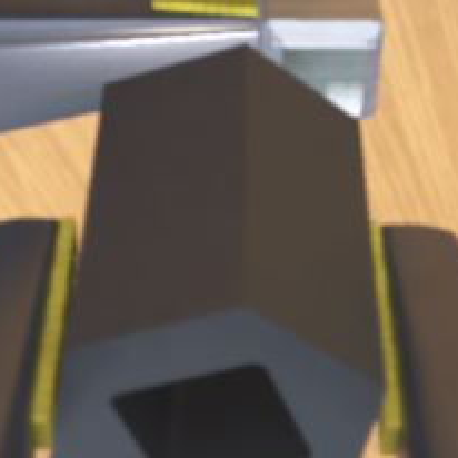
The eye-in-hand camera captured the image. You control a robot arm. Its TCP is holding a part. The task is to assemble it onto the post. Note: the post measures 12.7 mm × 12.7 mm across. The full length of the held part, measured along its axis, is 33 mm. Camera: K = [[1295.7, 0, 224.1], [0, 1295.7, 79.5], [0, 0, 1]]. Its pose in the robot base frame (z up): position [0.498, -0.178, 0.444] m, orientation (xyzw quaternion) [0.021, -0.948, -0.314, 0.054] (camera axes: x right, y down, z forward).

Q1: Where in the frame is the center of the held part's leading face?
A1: (220, 155)

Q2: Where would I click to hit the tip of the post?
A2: (321, 81)

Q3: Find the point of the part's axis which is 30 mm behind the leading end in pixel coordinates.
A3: (213, 398)

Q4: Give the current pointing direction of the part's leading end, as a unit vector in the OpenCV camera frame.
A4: [0.02, -0.61, 0.79]

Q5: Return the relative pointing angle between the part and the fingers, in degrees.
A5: 2°

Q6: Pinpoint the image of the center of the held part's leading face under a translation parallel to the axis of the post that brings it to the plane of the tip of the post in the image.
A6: (221, 95)

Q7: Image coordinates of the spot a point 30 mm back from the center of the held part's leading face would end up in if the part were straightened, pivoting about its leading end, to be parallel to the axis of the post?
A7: (218, 391)

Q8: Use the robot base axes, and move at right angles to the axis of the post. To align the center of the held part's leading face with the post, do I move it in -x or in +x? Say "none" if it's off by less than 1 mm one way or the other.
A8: -x

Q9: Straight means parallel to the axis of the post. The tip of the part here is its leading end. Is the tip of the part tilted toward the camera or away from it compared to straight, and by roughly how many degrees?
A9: Toward the camera, 2°

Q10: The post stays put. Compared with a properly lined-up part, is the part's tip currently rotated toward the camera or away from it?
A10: The tip is rotated 2° toward the camera.

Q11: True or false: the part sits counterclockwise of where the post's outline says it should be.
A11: True.

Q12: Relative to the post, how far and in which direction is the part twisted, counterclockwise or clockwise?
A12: It's twisted 21° counterclockwise.

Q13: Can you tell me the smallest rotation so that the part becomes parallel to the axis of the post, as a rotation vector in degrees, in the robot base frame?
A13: [2, -1, 0]

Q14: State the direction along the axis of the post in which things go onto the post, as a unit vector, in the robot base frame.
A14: [-0.09, 0.00, -1.00]

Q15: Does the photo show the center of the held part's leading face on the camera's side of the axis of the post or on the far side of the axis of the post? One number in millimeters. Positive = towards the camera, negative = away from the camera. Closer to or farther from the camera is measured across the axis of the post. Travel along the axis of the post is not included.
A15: -1.2

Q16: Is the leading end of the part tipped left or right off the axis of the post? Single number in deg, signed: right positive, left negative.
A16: 1

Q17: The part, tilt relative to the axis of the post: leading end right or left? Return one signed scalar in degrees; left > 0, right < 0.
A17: -1

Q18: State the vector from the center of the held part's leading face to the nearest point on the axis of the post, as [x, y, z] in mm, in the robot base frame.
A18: [-10.4, -2.6, 1.0]
